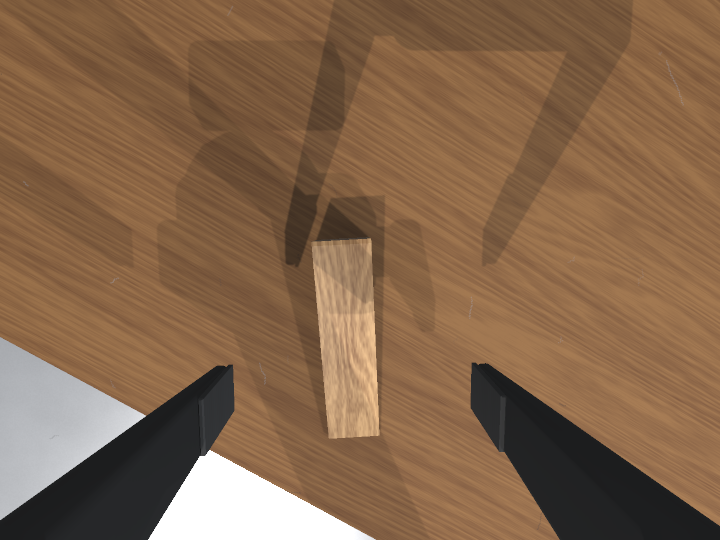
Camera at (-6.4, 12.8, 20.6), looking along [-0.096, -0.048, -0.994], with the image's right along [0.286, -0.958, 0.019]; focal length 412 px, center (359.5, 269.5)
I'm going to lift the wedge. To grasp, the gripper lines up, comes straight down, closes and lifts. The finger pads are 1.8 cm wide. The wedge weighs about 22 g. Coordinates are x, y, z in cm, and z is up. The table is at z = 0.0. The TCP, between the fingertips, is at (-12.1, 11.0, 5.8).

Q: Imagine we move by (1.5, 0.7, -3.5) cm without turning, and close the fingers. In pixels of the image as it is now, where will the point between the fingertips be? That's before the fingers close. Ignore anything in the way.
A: (348, 321)

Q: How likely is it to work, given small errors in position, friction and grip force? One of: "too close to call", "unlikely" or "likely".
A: unlikely

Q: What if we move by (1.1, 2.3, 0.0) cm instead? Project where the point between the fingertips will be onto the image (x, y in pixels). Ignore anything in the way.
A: (301, 342)

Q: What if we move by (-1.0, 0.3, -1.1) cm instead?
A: (338, 396)

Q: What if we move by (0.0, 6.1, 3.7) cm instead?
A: (141, 378)
